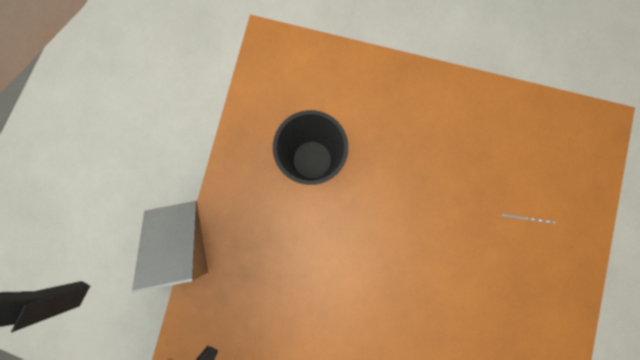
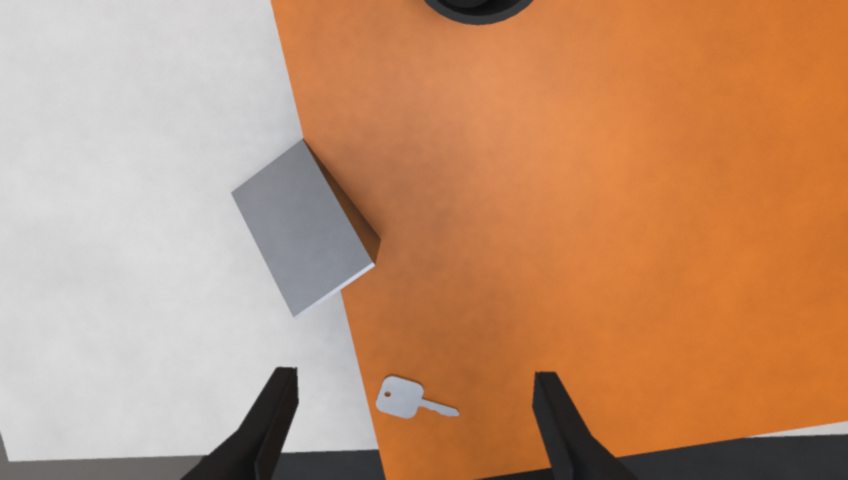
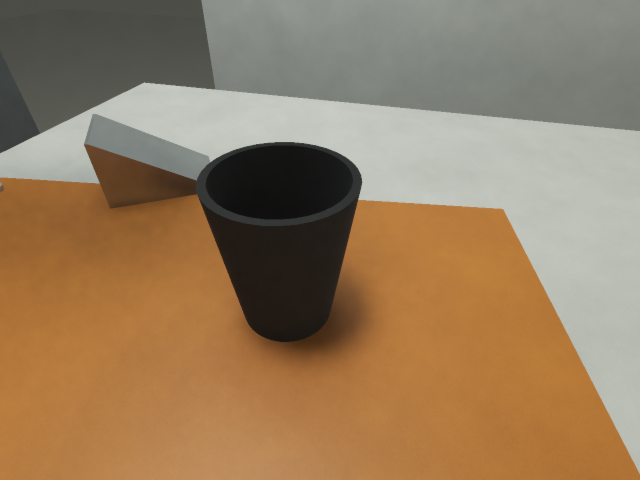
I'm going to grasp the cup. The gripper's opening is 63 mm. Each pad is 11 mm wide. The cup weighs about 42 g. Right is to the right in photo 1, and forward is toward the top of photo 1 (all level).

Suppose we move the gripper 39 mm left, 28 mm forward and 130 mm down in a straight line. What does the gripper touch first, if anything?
Nothing
